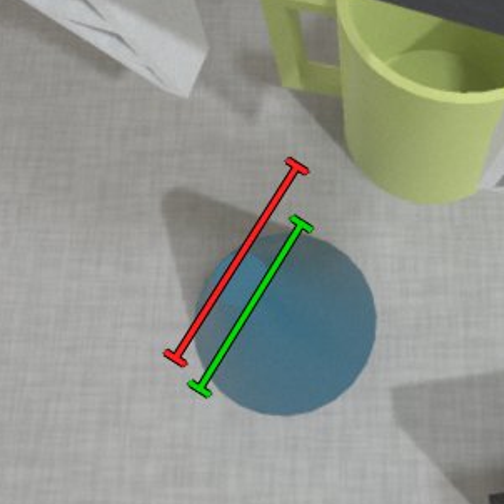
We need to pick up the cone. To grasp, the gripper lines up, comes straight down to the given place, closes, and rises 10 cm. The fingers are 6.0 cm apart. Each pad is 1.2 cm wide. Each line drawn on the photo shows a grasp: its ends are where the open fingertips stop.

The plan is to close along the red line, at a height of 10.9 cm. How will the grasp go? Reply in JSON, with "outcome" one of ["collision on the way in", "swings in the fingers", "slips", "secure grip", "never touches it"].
{"outcome": "never touches it"}
